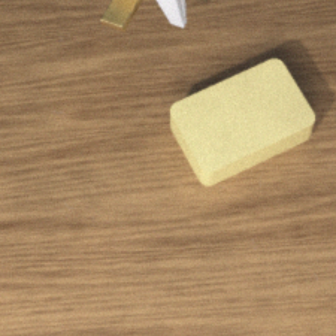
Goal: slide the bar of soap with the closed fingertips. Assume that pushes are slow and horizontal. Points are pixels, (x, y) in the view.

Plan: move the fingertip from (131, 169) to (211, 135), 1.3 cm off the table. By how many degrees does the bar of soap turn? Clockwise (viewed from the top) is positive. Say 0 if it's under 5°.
0
